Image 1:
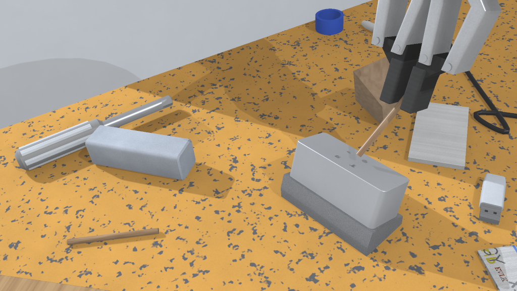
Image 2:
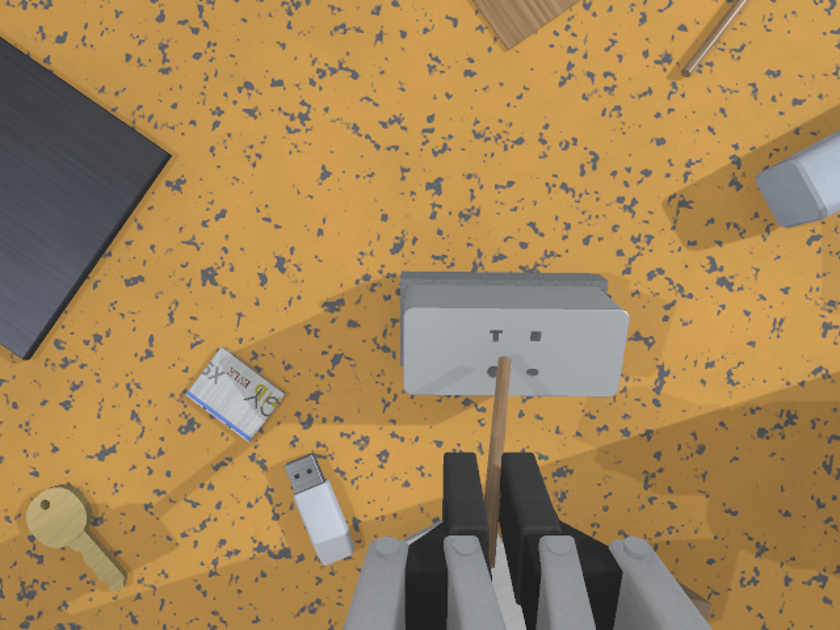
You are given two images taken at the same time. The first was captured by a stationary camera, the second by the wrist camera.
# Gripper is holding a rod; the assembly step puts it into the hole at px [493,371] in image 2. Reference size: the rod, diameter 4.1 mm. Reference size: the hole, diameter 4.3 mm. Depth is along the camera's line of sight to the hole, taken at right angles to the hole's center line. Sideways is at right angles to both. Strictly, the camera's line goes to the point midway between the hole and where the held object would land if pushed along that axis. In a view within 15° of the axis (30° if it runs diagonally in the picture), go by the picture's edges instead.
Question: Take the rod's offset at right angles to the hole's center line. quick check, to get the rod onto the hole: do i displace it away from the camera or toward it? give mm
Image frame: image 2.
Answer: away from the camera, 5.0 mm

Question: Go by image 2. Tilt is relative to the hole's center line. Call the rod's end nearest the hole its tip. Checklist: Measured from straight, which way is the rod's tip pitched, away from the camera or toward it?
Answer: The tip is pitched 24° toward the camera.

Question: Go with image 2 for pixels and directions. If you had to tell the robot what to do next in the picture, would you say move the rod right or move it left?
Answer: I'd say move it left.

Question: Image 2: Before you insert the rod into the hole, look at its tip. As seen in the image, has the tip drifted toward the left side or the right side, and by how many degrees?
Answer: The right side, 19 degrees

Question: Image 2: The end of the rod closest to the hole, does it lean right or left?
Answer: It leans right.

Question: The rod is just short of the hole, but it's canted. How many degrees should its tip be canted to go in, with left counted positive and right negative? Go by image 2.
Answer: +19°
